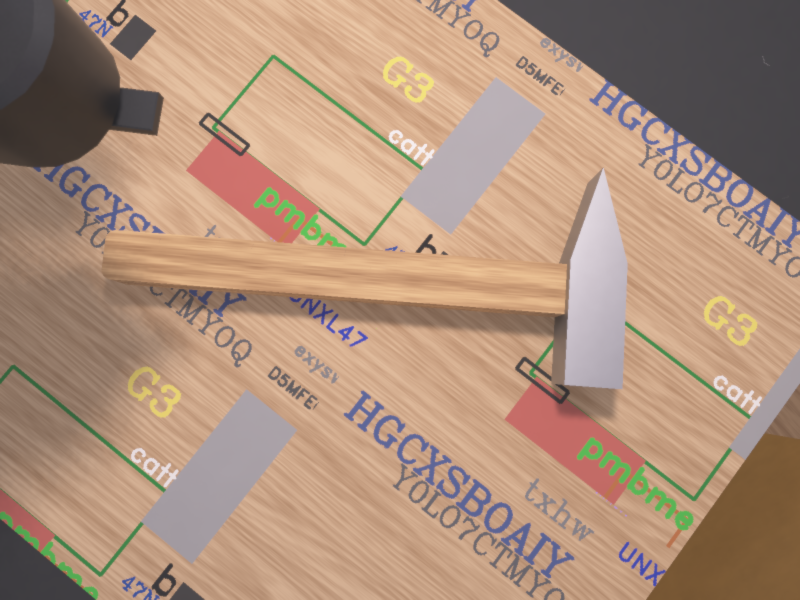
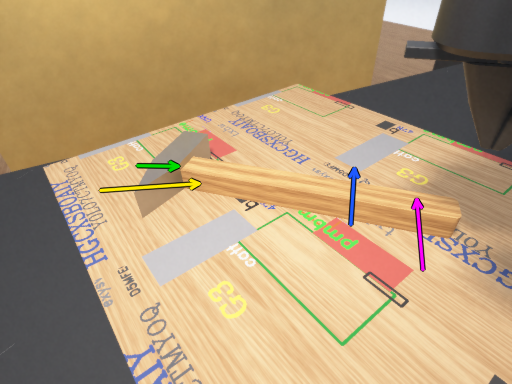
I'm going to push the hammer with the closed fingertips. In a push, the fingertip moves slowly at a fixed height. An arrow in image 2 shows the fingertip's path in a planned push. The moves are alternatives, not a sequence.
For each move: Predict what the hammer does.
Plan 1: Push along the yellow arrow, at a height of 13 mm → It slides, and turns counterclockwise by about 45° (seen from above).
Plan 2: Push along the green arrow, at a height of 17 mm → It slides along with almost no turn.
